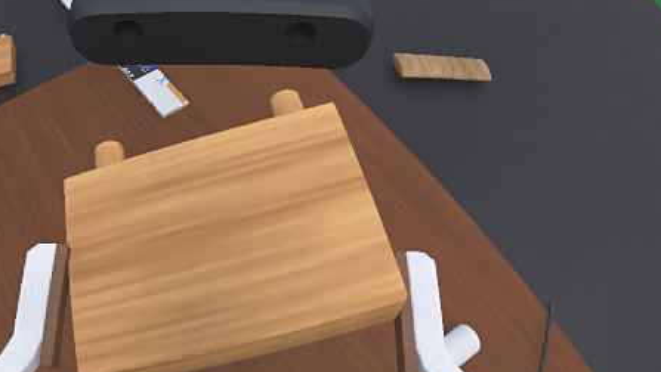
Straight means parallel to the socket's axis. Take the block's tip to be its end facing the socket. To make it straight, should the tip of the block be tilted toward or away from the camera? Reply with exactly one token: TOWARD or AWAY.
TOWARD

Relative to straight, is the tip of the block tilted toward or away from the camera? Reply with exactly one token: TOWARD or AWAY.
AWAY

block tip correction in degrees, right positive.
12

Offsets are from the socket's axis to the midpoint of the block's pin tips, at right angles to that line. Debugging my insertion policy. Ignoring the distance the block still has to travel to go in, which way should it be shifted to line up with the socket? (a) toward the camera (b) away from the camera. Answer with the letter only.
a

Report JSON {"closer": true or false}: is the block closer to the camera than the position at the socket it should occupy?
{"closer": false}

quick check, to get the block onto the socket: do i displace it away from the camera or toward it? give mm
toward the camera, 5.8 mm

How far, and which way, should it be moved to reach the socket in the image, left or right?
3.0 mm right

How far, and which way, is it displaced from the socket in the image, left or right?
3.0 mm left

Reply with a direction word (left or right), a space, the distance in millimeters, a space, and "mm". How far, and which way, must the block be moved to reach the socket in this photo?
right 3.0 mm

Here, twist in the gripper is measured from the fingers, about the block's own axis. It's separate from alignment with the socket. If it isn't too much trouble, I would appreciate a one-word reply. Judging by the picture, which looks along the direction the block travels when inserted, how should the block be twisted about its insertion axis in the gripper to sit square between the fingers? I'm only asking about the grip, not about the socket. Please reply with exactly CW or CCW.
CW

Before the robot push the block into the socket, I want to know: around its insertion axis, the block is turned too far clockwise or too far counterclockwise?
Too far counterclockwise

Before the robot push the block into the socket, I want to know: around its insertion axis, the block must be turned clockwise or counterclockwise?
Clockwise
